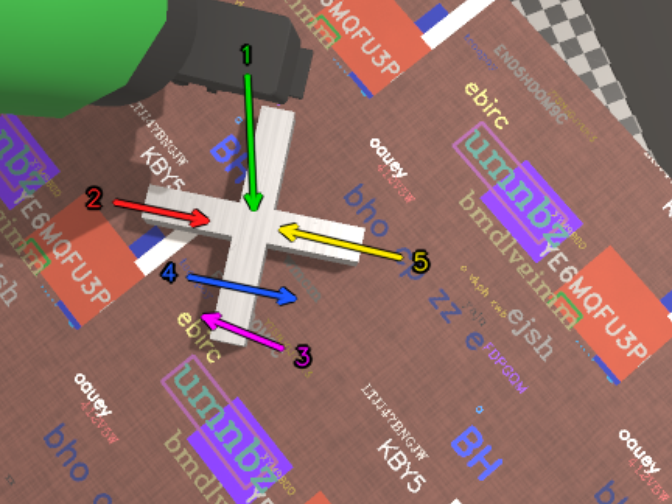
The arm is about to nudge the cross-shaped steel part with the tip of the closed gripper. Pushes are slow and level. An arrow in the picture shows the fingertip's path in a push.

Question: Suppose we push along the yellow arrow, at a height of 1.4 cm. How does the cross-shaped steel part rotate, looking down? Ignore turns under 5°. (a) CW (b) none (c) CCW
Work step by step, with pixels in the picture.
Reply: The push goes from (399, 257) to (282, 229).
In the picture, it goes mostly left.
The center of mass is at (254, 225).
The push's line passes through the center of mass.
Pushing left, through the center of mass, slides it with almost no turn.
Answer: b
